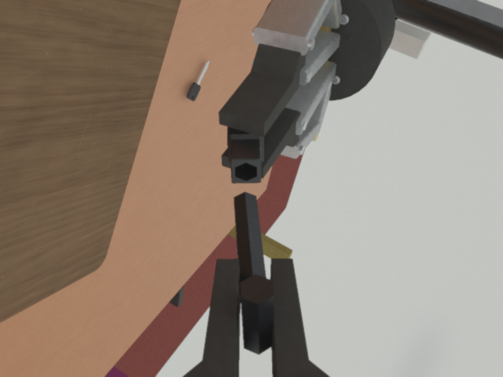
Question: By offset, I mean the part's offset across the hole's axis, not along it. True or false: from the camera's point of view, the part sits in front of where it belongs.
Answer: True
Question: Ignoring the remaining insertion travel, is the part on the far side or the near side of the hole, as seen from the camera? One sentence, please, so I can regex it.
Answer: It is on the near side.
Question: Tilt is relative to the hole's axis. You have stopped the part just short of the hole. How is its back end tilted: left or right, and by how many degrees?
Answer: Right, 3°
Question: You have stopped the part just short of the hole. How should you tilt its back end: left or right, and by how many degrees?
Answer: Left, 3°
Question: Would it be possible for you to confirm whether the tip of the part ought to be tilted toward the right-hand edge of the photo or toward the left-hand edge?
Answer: It ought to be tilted toward the right-hand edge.
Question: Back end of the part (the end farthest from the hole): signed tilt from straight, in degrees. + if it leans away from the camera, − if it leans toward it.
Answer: -4°
